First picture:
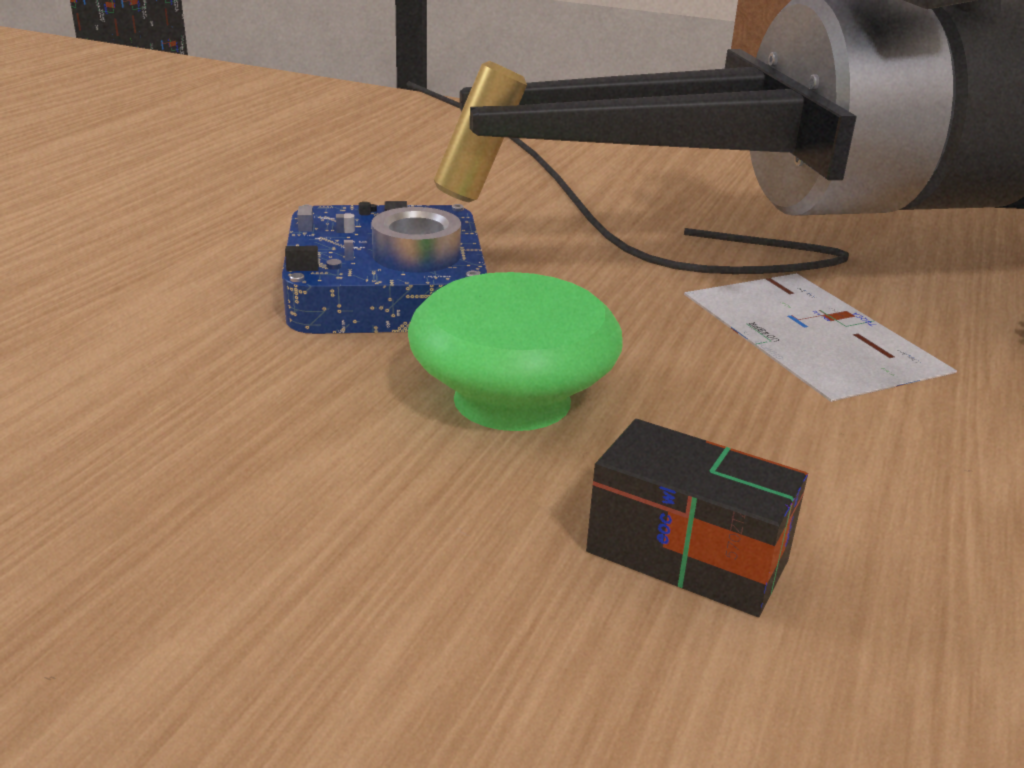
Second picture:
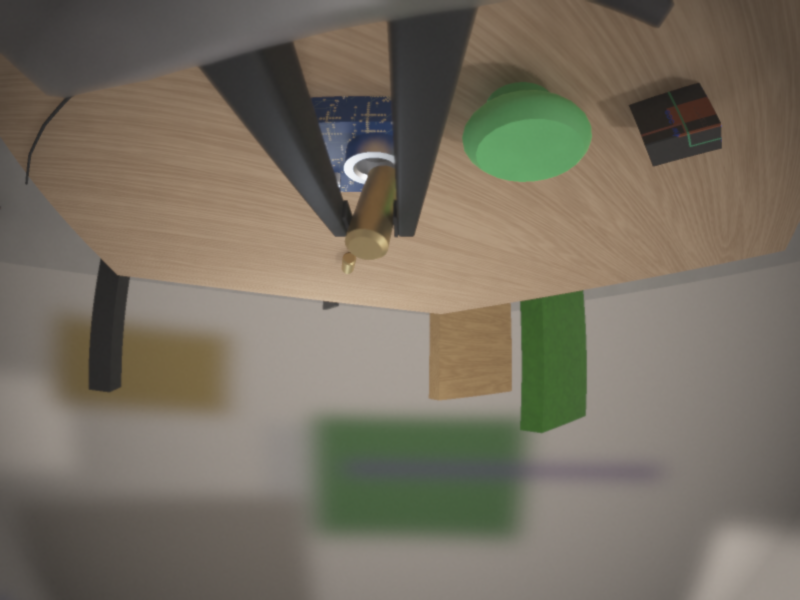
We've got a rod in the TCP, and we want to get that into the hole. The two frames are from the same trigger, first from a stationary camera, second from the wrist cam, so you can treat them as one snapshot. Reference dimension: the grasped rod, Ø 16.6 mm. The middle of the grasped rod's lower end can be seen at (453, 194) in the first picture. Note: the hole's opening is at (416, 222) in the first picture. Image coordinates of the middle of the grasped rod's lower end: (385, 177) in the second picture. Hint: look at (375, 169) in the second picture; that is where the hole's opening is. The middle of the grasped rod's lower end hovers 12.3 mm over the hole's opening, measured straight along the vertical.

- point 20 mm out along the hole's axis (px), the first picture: (416, 167)
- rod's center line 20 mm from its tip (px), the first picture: (476, 140)
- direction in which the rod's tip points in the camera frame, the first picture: [-0.41, 0.87, 0.29]
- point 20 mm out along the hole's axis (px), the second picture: (373, 204)
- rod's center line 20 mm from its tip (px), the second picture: (377, 204)
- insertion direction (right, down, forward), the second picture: [0.01, -0.98, 0.18]
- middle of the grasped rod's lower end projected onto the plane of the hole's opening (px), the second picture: (386, 156)
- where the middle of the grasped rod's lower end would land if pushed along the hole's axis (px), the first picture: (453, 228)
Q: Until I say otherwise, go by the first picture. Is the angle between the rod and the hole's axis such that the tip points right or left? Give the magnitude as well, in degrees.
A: 22.4 degrees left
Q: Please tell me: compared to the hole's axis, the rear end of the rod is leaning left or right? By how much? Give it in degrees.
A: 22.4 degrees right
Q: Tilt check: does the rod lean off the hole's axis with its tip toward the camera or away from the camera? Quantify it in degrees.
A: 10.1 degrees toward
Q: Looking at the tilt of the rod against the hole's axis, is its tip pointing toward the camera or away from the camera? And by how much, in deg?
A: 10.1 degrees toward
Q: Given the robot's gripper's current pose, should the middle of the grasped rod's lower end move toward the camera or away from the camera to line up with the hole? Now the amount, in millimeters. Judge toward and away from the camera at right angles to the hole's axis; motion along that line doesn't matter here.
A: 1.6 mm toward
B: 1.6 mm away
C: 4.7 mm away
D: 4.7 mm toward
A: C
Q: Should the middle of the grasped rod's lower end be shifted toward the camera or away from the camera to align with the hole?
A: away
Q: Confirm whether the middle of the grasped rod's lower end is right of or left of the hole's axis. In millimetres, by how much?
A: 12.9 mm right
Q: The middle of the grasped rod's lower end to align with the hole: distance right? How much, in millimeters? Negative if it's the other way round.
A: -12.9
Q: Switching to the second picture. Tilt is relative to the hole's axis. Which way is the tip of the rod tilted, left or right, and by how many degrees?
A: Right, 8.6 degrees
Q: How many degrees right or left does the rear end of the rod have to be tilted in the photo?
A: 8.6° right.
